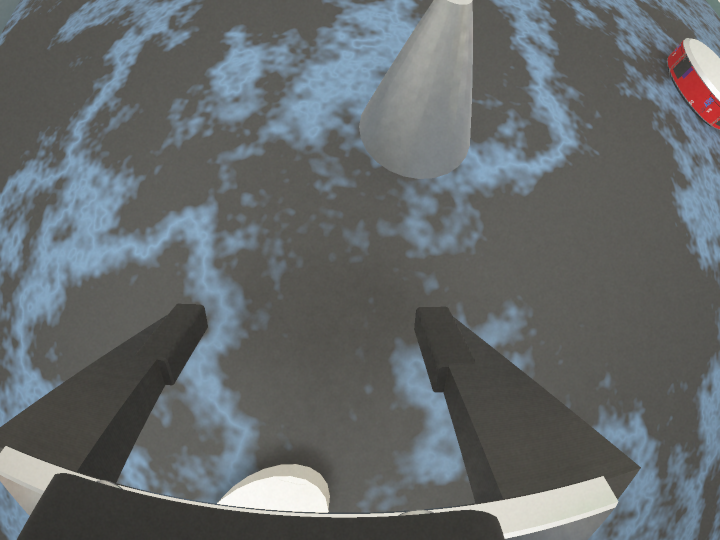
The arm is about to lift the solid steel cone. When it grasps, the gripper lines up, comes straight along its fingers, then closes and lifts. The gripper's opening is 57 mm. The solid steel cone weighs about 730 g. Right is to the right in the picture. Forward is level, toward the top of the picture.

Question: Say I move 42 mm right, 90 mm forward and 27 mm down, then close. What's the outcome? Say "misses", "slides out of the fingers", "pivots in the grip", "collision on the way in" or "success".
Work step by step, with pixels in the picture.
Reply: Open fingertips: [356, 105] and [486, 114]
Their height above the table: 33 mm
Way in: clear.
The fingers overlap it by 13 mm from their tips.
They meet a corner or a slope.
That's too steep for friction to hold.
Answer: slides out of the fingers

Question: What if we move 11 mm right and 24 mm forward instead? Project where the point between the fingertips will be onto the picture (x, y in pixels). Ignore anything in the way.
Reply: [349, 233]

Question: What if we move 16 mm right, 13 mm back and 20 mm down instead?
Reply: [364, 366]
